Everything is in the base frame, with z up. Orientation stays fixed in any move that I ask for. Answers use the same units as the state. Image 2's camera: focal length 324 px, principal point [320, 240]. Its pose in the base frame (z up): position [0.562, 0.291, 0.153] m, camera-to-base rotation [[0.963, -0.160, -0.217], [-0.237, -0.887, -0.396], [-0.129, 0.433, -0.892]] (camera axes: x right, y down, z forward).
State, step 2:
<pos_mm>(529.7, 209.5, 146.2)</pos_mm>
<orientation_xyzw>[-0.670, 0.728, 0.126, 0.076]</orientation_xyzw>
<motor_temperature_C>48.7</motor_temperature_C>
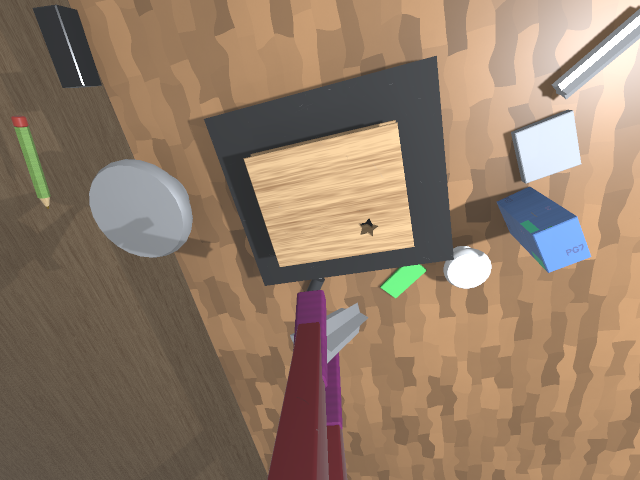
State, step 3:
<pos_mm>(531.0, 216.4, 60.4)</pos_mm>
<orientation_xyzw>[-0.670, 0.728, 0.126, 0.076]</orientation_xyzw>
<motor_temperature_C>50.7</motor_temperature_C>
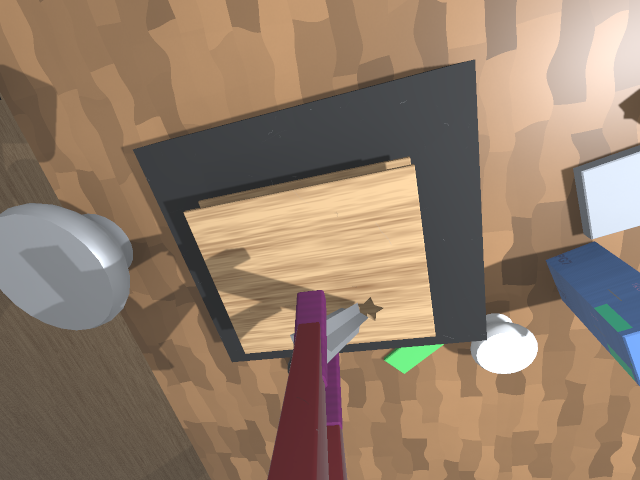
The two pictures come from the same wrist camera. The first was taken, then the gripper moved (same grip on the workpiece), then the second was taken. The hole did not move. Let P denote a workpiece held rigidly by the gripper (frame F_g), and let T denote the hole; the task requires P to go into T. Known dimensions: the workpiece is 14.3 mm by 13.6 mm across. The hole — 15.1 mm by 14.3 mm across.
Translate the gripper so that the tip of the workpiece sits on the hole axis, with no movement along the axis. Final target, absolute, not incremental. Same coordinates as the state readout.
(538.2, 216.5, 60.4)

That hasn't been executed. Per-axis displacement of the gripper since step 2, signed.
(1.3, 6.9, -85.8)

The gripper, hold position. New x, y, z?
(531.0, 216.4, 60.4)
